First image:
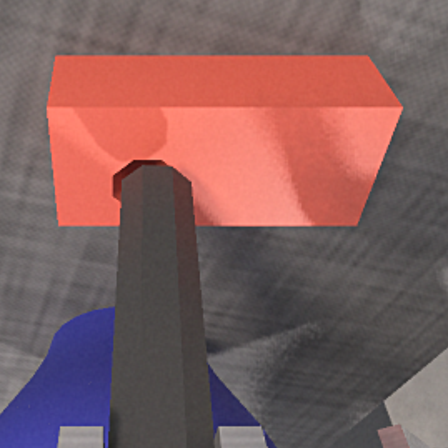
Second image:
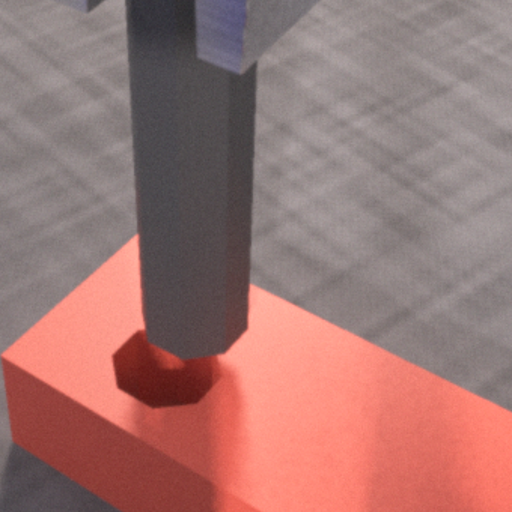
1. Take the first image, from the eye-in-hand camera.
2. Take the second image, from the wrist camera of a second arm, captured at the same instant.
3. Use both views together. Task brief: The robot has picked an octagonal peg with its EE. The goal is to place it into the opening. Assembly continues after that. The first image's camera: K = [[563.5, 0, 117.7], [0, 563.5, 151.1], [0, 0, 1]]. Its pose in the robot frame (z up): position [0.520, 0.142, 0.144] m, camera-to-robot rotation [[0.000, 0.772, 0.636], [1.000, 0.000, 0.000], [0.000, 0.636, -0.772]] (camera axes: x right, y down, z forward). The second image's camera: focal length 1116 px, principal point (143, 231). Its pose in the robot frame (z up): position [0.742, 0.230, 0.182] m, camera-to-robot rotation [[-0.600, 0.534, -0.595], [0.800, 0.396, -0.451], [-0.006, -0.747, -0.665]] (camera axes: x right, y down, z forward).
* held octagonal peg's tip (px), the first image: (155, 191)
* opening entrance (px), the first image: (146, 186)
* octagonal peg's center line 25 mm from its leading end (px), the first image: (157, 265)
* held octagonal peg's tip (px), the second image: (194, 320)
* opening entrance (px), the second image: (166, 365)
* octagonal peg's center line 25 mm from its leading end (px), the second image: (193, 215)
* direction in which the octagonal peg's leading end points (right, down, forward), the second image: [0.04, 0.76, 0.65]
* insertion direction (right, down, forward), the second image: [0.01, 0.75, 0.66]
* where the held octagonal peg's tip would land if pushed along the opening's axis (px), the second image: (193, 351)
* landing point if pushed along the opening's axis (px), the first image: (154, 170)
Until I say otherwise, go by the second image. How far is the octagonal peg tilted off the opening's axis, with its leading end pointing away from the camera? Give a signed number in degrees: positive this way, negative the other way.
-1.3
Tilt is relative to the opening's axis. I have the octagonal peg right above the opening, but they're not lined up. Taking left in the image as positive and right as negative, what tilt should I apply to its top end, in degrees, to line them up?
-1.9°
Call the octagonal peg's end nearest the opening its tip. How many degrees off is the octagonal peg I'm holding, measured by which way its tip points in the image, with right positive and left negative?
1.9°
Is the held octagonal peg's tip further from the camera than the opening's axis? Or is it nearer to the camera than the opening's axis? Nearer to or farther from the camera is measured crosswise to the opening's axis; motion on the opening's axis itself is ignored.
further
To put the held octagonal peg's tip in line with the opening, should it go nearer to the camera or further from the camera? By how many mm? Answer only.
3.7 mm nearer
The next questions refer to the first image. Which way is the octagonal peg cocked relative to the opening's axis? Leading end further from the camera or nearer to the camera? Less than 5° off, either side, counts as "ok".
ok
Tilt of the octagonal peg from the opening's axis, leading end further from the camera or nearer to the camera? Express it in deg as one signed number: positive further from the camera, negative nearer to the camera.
0.2
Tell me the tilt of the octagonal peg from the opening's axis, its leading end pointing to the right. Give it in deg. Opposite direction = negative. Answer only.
2.3
